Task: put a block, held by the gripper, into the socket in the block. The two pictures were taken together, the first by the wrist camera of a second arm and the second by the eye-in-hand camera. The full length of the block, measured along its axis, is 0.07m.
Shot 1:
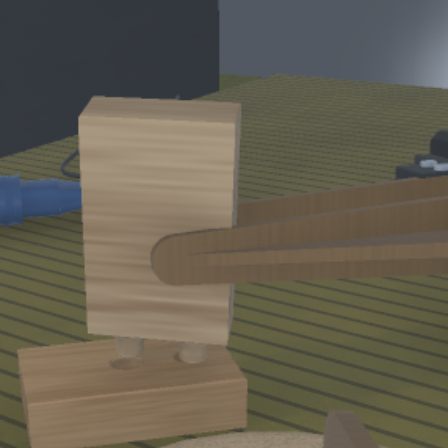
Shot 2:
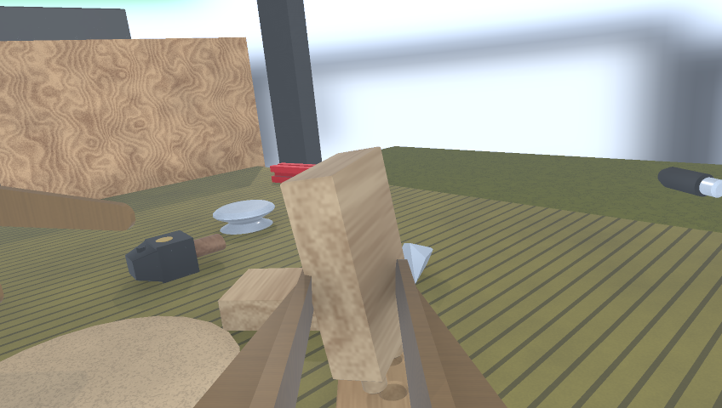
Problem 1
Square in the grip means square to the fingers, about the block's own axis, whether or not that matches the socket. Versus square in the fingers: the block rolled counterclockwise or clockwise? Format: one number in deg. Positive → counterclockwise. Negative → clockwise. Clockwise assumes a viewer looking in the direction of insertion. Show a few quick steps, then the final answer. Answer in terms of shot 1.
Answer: Across its tip, its midline runs from [116, 350] to [206, 358]
Square in the fingers, that would run from [116, 360] to [205, 349]
So it's rolled about 21° clockwise
Answer: -21
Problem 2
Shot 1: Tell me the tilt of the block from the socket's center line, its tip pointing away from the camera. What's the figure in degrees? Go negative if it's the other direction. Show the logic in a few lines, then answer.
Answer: If it were straight, the block would be seen about 64° from end-on
It's seen about 57° from end-on
Its rear end leans 64 - 57 = 7° towards the camera, so its tip points away from the camera
Answer: +7
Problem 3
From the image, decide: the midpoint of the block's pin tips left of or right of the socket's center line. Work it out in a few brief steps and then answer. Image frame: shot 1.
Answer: Tip at [161, 354], socket at [157, 358]
Gap along the axis ≈ 2.2 mm
Pushed straight in, it lands at [161, 361]
Its miss has a component of 3.7 px right
Scale that way ≈ 3.62 px/mm
Offset = 3.7 / 3.62 = 1.0 mm
Answer: Right
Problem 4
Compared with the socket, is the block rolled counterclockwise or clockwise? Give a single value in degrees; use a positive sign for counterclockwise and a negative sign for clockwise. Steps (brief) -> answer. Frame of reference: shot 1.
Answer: Across its tip, its midline runs from [116, 350] to [206, 358]
Matched to the socket, that would run from [116, 359] to [205, 349]
So it's rolled about 21° clockwise
Answer: -21
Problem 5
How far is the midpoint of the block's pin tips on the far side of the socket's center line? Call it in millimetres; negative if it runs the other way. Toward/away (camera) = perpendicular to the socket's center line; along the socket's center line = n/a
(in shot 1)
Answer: -1.9
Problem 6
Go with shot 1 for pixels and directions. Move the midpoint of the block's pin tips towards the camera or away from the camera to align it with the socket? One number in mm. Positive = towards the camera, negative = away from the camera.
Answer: -1.9
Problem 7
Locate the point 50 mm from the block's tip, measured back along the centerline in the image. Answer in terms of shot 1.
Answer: [161, 186]
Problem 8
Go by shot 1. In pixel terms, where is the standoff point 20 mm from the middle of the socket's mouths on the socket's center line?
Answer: [156, 291]
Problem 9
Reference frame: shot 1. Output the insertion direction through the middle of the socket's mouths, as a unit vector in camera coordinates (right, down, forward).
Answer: [0.03, 0.93, 0.37]
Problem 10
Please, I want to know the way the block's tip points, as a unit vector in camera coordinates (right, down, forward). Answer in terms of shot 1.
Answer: [0.02, 0.87, 0.49]
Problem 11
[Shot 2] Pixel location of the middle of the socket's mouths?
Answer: [391, 373]
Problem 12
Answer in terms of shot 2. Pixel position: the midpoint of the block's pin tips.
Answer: [384, 369]
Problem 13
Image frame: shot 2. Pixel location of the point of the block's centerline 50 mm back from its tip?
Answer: [350, 227]
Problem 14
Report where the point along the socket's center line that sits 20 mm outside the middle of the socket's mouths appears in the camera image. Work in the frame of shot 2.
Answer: [386, 318]
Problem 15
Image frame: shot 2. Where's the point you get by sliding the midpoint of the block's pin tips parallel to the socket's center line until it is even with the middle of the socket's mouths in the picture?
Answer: [385, 375]
